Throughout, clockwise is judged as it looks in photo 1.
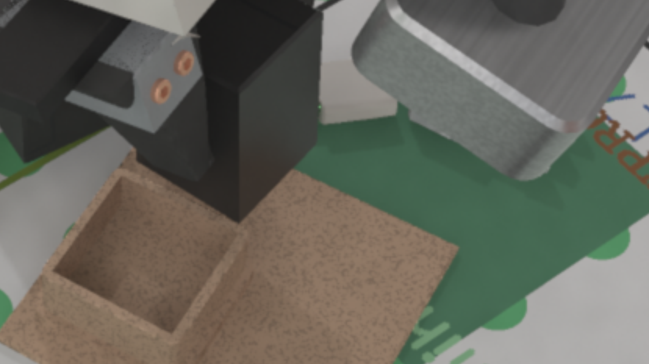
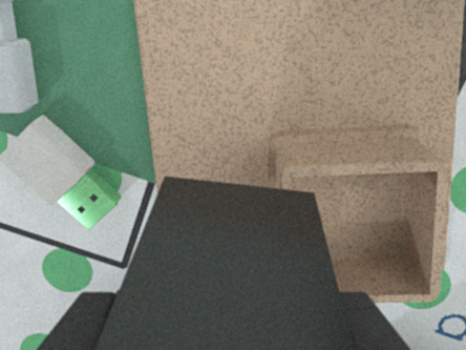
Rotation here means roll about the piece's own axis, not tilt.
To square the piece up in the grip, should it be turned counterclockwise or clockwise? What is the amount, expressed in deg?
5 deg counterclockwise
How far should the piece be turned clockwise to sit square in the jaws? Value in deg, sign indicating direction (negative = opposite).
-5
